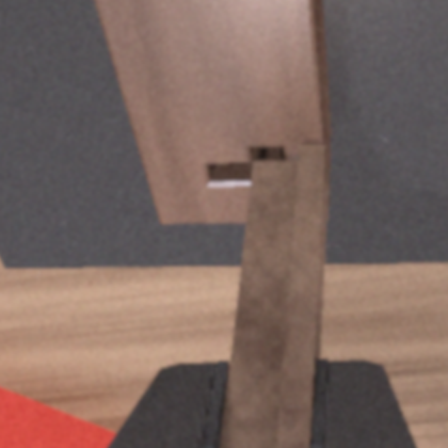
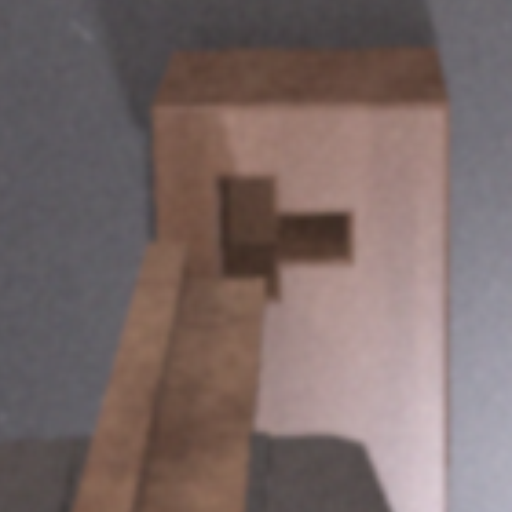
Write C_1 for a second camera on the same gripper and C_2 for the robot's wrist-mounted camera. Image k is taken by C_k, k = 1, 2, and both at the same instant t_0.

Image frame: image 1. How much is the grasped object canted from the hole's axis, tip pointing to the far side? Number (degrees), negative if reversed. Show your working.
If it were straight, the grasped object would be seen about 51° from end-on
It's seen about 51° from end-on
Its rear end leans 51 - 51 = 0°
=> 0
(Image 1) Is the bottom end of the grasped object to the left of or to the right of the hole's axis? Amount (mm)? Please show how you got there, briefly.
Tip at (290, 166), hole at (246, 174)
Gap along the axis ≈ 2.4 mm
Pushed straight in, it lands at (291, 154)
Its miss has a component of 42.7 px right
Scale that way ≈ 6.09 px/mm
Offset = 42.7 / 6.09 = 7.0 mm
=> Right, 7.0 mm
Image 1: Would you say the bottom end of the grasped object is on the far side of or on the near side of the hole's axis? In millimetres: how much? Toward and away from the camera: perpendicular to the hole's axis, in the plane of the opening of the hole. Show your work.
Image 1: tip at (290, 166), hole at (246, 174)
Image 2: tip at (207, 294), hole at (284, 239)
Let g be the gap along the axis, d the offset away from image 1's camera, and s the offset to the right in image 1
s ≈ 7.0 mm
In image 1 it looks -2.0 mm out along the axis: 0.79 g + 0.62 d - 0.02 s = -2.0
In image 2 it looks 6.3 mm out along the axis: 0.37 g - 0.93 d - 0.03 s = 6.3
Solving: g = 2.4 mm, d = -6.0 mm
=> Near side, 6.0 mm
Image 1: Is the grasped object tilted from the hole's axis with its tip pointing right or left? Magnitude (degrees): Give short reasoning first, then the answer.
Tip at (290, 166)
30 mm back along its center line: (277, 333)
If it were straight, that would be at (279, 332)
The difference has a component of 2.7 px left
At about 7.16 px/mm, that's 2.7 / 7.16 = 0.4 mm
Its rear end leans asin(0.4 / 30) = 1° that way, so its tip points right
=> Right, 1 deg
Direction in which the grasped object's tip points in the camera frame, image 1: [0.00, -0.74, 0.68]
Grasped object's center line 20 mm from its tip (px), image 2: (192, 385)
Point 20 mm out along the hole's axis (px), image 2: (276, 322)
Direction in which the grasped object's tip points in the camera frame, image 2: [-0.03, -0.23, 0.97]
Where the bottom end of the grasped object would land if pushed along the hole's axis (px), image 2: (209, 285)
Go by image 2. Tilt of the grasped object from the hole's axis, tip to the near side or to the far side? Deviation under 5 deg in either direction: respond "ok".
ok
